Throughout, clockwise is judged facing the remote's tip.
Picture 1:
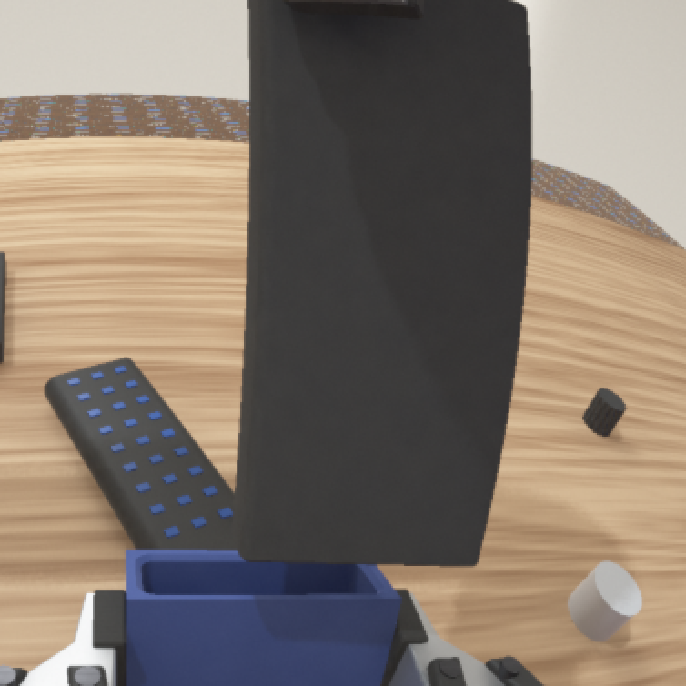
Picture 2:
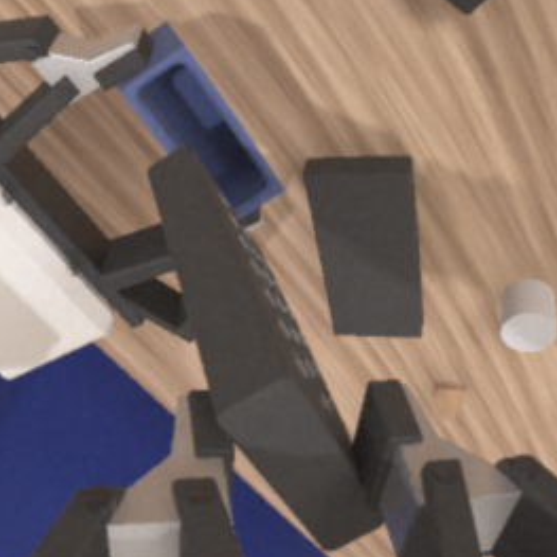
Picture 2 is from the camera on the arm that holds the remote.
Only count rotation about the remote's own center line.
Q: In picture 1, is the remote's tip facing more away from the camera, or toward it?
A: away
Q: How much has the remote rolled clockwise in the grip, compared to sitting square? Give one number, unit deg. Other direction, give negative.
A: +32
